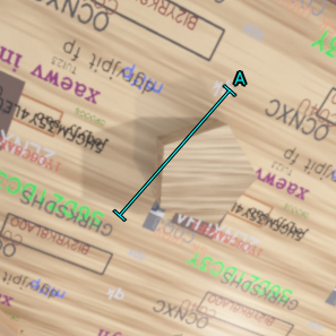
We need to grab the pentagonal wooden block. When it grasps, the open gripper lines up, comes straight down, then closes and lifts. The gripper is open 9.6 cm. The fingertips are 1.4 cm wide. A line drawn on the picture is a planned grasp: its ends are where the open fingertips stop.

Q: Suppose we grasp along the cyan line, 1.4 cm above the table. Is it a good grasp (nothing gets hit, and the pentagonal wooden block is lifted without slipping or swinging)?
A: No.
